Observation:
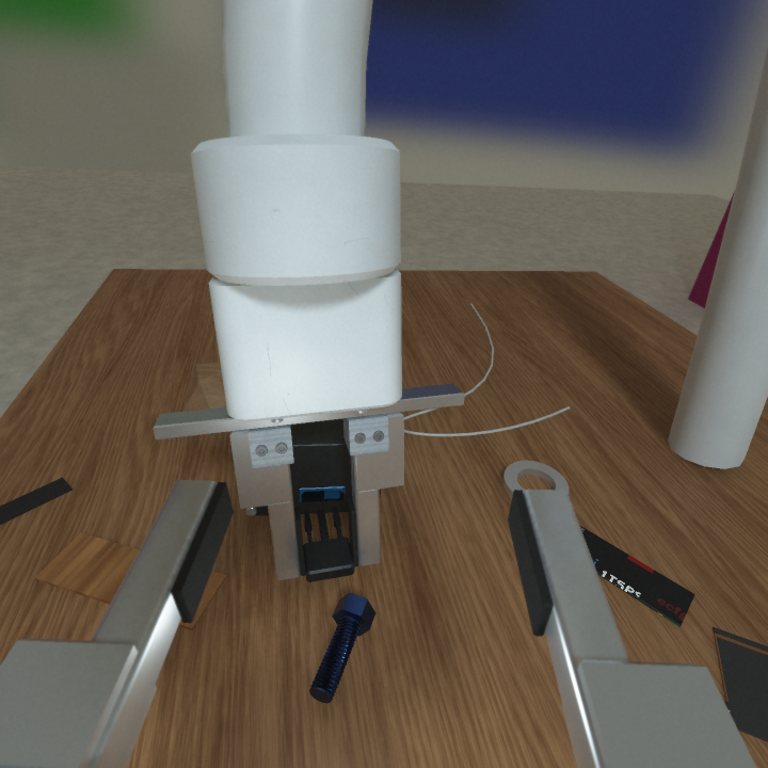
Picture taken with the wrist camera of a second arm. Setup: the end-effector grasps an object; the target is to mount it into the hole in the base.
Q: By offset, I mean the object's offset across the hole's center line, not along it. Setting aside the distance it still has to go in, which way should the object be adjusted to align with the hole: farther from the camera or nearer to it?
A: Nearer
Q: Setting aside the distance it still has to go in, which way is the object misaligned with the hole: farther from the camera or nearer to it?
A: Farther
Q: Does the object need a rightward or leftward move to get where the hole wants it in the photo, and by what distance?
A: Rightward, 1.0 mm
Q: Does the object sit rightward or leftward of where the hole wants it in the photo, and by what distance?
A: Leftward, 1.0 mm
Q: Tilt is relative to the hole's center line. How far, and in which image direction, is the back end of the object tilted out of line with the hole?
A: 5° to the right
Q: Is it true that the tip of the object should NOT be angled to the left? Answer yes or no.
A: yes
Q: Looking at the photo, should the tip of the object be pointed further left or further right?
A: It should be pointed further right.
